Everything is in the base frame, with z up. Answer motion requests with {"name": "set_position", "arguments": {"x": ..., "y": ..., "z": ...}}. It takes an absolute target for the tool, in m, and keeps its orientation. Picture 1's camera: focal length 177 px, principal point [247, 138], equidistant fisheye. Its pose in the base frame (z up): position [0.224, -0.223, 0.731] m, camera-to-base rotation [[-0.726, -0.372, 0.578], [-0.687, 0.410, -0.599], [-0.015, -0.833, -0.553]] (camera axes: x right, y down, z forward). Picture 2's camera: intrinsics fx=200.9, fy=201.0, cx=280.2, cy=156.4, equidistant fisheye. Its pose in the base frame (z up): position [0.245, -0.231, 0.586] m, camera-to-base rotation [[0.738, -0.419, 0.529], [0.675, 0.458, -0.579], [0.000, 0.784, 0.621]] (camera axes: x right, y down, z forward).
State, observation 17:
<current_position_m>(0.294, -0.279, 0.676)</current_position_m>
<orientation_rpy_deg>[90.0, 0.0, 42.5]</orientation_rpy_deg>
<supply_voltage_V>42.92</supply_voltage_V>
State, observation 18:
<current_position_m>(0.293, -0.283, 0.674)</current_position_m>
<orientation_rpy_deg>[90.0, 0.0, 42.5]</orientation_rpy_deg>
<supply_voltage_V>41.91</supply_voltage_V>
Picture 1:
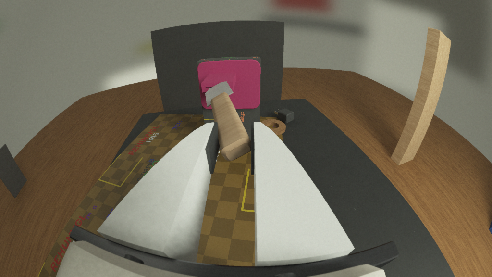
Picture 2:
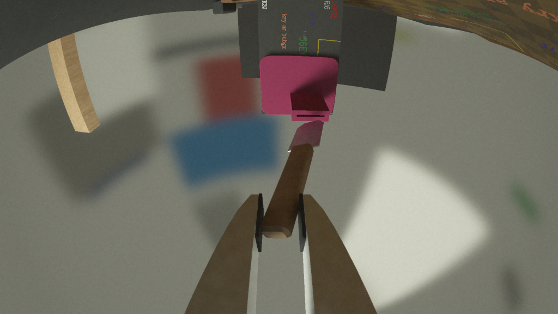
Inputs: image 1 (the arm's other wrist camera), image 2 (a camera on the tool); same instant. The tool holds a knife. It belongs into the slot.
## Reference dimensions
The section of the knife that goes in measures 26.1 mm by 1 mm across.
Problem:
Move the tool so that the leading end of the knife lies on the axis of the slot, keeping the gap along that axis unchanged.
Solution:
{"name": "set_position", "arguments": {"x": 0.293, "y": -0.283, "z": 0.670}}
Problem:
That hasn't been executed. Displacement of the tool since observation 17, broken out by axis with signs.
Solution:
(-0.001, -0.004, -0.002)
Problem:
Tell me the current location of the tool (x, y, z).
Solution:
(0.293, -0.283, 0.674)
